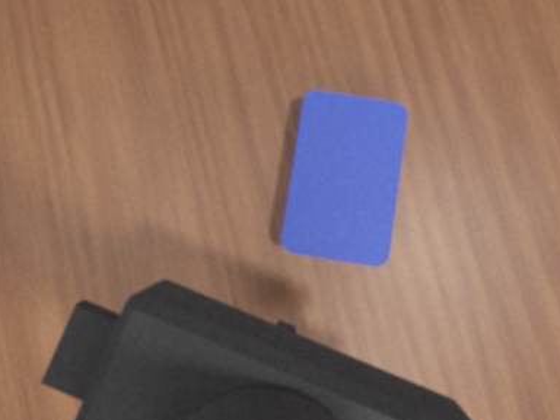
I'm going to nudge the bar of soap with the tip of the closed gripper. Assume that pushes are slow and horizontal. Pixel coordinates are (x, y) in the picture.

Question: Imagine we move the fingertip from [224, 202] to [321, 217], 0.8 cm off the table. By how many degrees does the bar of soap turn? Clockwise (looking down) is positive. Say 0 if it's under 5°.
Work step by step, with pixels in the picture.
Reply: In the picture, it goes mostly right.
The center of mass is at [343, 178].
The push's line passes below the center of mass.
Pushing right, below the center of mass, turns it counterclockwise.
Answer: -22
